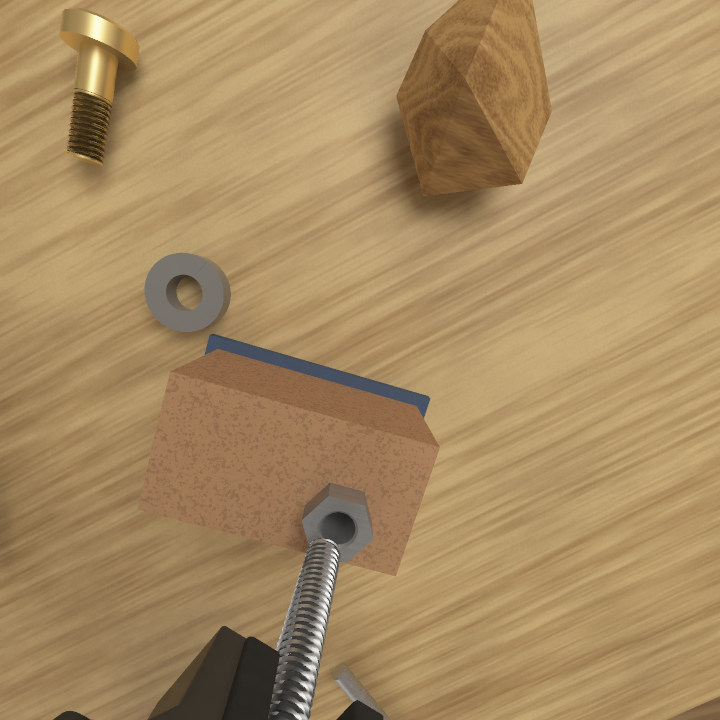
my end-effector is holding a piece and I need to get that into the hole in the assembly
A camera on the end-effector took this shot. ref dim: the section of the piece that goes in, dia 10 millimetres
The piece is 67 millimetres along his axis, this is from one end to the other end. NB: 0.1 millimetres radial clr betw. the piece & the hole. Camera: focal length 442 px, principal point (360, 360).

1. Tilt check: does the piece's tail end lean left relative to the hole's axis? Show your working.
Tip at (324, 551)
30 mm back along its center line: (302, 640)
If it were straight, that would be at (316, 633)
The difference has a component of 14.1 px left
At about 4.57 px/mm, that's 14.1 / 4.57 = 3.1 mm
Its tail end leans asin(3.1 / 30) = 6° that way, so its tip points right
=> yes

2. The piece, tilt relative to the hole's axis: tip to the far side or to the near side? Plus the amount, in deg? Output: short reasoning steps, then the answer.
If it were straight, the piece would be seen about 33° from end-on
It's seen about 38° from end-on
Its tail end leans 38 - 33 = 5° to the far side, so its tip points to the near side
=> near side, 5°

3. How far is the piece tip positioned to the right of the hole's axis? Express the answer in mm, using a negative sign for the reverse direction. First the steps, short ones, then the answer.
Tip at (324, 551), hole at (337, 529)
Gap along the axis ≈ 2.6 mm
Pushed straight in, it lands at (324, 546)
Its miss has a component of 11.6 px left
Scale that way ≈ 3.45 px/mm
Offset = 11.6 / 3.45 = 3.4 mm
=> -3.4

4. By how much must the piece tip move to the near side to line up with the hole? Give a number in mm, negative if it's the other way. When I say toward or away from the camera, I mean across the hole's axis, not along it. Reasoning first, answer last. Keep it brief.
Tip at (324, 551), hole at (337, 529)
Gap along the axis ≈ 2.6 mm
Pushed straight in, it lands at (324, 546)
Its miss has a component of 17.5 px to the far side
Scale that way ≈ 3.17 px/mm
Offset = 17.5 / 3.17 = 5.5 mm
=> 5.5
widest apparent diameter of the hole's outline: 35 px
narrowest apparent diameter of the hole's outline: 32 px
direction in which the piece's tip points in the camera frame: [0.09, -0.23, 0.97]
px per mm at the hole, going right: 3.5
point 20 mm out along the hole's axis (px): (335, 574)
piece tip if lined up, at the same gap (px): (337, 534)
